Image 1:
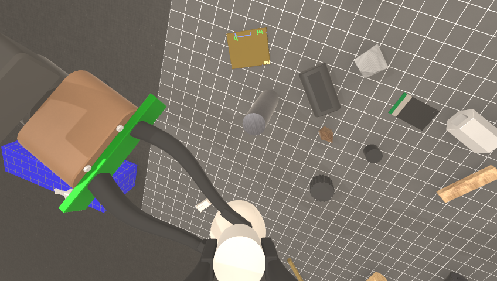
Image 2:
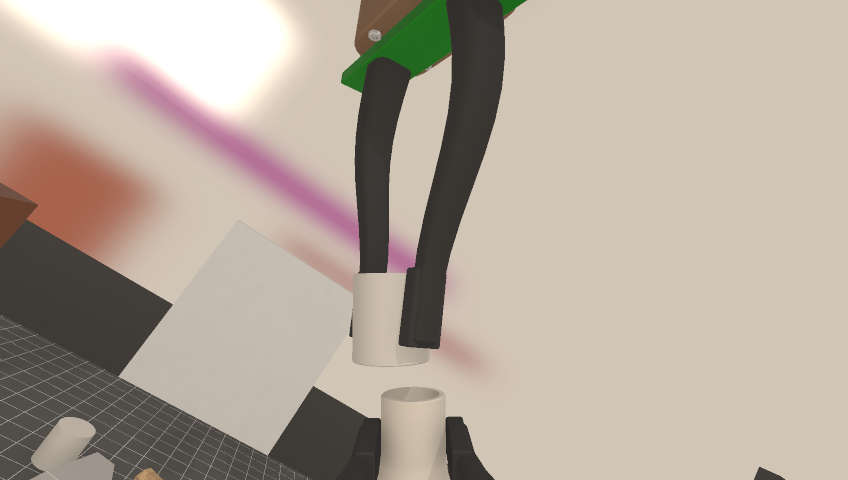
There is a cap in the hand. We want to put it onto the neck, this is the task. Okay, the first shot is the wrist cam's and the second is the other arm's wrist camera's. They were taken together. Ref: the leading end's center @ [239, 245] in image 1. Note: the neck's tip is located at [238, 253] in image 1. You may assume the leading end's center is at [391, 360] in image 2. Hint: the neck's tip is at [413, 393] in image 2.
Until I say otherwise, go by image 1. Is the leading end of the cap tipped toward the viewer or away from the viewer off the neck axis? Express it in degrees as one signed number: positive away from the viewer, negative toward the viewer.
0

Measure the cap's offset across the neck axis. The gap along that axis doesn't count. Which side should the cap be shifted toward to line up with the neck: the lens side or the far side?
the far side

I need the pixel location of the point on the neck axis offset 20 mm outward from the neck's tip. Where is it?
[238, 266]

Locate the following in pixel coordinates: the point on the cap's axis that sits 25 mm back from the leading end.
[239, 261]

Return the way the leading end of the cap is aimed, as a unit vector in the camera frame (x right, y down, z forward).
[-0.04, 0.12, 0.99]

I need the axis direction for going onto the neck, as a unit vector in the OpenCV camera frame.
[-0.04, 0.12, 0.99]

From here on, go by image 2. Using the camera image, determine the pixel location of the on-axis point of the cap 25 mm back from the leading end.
[391, 279]

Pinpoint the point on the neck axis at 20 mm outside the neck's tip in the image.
[412, 330]

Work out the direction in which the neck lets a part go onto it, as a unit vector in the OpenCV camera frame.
[0.01, 0.99, -0.12]

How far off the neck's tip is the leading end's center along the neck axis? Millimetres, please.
11.3 mm

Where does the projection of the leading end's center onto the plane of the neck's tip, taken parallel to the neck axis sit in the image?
[391, 397]

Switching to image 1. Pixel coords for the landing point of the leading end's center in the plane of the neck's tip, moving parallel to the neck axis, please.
[239, 240]

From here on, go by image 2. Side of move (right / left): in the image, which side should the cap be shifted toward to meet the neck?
Right

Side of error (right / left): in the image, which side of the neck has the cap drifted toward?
Left
